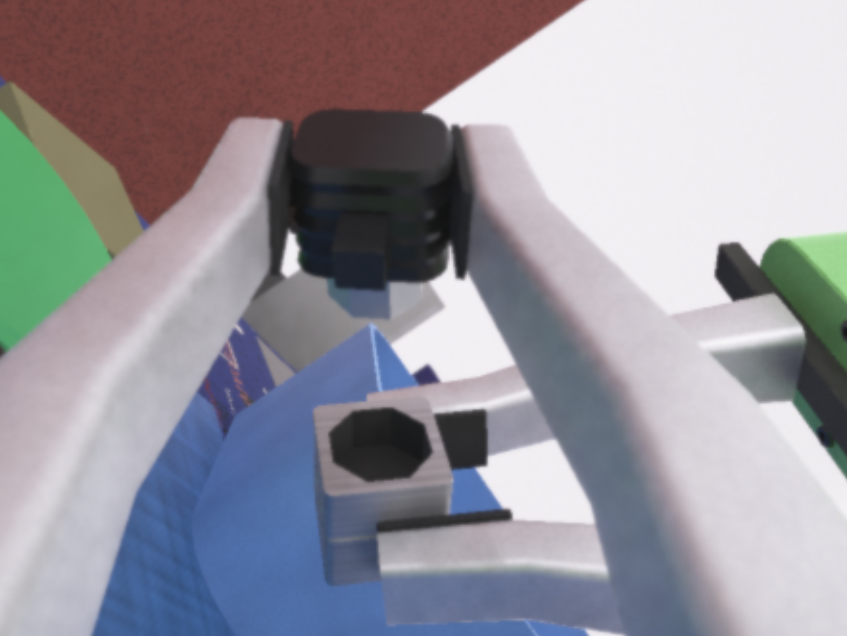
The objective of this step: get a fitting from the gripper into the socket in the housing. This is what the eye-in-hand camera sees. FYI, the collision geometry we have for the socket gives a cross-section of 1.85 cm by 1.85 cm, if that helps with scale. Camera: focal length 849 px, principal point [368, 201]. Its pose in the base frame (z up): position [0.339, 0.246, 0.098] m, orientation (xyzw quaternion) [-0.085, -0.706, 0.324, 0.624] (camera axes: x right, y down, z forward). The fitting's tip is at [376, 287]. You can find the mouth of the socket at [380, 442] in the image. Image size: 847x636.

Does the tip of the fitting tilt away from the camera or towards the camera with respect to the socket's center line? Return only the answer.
away
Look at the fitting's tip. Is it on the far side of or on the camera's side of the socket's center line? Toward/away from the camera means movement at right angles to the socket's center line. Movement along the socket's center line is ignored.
far side
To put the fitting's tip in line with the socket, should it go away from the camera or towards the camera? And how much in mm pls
towards, 6 mm
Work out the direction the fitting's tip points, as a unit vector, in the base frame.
[-0.80, 0.42, -0.42]
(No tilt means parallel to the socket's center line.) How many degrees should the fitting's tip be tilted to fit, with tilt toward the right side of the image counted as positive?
-2.9°
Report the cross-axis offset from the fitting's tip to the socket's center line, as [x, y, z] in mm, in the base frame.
[4.2, 5.1, -0.6]
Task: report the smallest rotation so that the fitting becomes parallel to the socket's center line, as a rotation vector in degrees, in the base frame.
[0, -7, -7]
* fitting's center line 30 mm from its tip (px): [370, 144]
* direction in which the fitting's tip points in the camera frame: [0.04, 0.79, 0.61]
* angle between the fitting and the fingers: 80.7°
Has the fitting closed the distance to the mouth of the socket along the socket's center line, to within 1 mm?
no
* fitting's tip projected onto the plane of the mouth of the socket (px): [372, 418]
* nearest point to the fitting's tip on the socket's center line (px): [384, 309]
